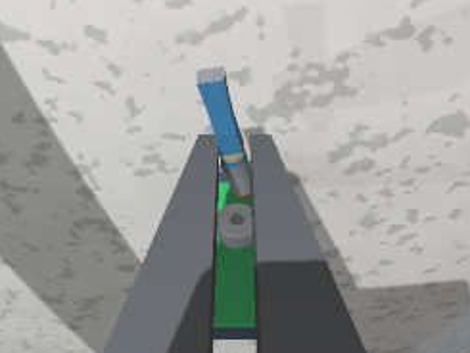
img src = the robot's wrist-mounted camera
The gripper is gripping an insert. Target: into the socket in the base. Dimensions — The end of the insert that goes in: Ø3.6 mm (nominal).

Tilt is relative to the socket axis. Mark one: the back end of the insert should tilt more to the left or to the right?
right
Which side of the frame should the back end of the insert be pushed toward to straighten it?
Right
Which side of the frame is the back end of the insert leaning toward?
Left
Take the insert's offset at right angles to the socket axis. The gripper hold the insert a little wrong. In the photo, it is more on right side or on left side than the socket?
Right side
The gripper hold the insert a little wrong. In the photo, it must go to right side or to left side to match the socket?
Left side
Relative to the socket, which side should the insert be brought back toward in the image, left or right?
Left
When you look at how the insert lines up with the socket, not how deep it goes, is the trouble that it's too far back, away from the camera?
Yes
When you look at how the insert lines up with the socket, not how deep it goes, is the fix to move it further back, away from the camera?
No
